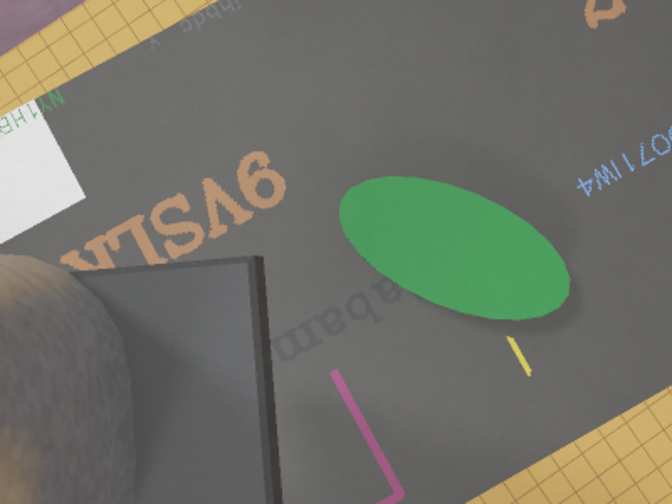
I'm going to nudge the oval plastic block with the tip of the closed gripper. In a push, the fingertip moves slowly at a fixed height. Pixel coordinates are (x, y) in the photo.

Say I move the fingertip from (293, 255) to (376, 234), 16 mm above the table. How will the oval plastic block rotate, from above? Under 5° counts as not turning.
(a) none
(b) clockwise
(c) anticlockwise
b

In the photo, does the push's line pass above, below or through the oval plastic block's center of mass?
Above it

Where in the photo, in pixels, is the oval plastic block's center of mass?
(450, 248)
